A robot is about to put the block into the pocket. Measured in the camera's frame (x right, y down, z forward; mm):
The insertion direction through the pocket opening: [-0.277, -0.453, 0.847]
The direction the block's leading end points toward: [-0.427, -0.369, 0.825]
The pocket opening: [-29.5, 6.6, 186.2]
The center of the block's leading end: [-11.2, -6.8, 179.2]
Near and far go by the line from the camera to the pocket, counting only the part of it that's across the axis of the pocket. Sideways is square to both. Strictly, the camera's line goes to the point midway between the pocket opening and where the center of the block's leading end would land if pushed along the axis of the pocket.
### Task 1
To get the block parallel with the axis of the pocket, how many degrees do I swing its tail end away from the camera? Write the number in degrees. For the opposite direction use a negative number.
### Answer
1
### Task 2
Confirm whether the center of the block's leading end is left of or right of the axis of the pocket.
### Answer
Right
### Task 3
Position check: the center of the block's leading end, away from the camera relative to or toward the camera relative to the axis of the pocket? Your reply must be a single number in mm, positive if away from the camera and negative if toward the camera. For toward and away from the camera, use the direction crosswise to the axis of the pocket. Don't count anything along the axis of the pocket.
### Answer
-9.6
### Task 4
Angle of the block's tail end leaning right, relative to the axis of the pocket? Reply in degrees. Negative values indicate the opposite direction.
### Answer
10
